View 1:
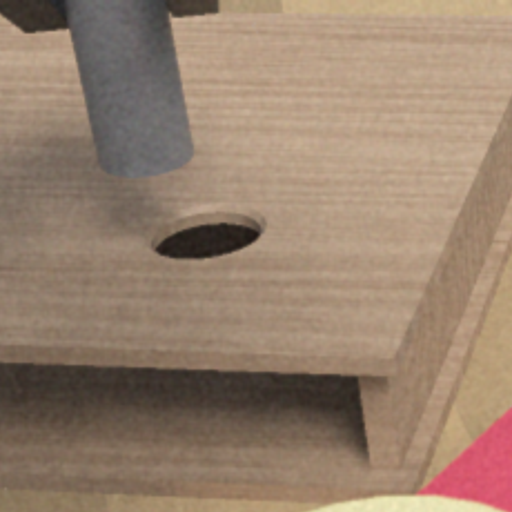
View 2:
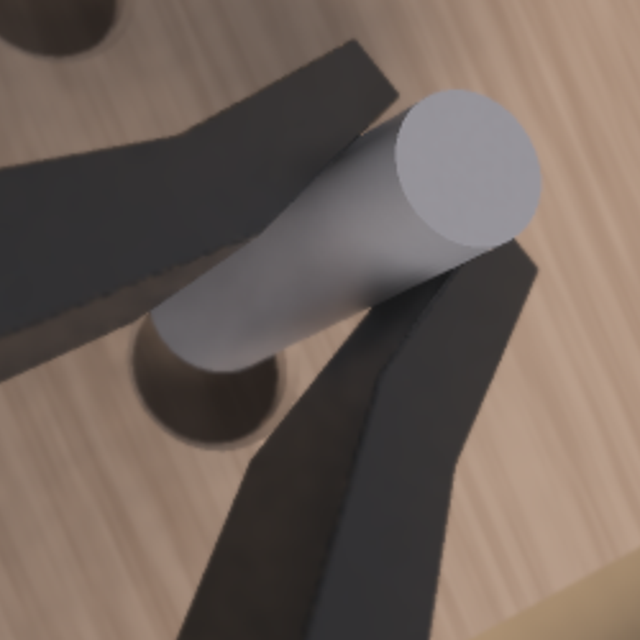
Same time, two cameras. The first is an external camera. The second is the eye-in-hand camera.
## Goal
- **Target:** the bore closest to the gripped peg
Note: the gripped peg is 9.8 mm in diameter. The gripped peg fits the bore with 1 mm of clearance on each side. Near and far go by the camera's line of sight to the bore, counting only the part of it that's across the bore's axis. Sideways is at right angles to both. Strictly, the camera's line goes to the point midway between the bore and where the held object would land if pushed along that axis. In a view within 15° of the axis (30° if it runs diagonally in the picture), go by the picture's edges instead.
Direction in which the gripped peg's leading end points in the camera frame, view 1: [0.03, 0.80, 0.60]
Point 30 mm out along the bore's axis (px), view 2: (428,253)
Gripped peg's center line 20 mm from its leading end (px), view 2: (364,224)
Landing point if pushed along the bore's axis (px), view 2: (152,338)
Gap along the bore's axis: 10.3 mm
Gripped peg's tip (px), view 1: (146,156)
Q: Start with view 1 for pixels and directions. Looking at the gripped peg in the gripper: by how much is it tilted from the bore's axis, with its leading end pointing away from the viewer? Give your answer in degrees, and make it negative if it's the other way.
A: 0
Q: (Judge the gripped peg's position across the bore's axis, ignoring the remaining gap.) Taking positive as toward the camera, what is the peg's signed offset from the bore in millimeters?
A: +2.1 mm
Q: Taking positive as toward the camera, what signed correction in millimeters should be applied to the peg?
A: -2.1 mm
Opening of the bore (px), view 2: (215,362)
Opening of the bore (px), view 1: (205,230)
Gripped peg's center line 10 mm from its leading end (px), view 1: (128,64)
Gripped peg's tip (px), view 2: (218,302)
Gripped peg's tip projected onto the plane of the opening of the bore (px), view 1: (165,246)
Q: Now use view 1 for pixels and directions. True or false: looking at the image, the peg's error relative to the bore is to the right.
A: False
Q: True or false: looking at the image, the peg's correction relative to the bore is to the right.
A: True
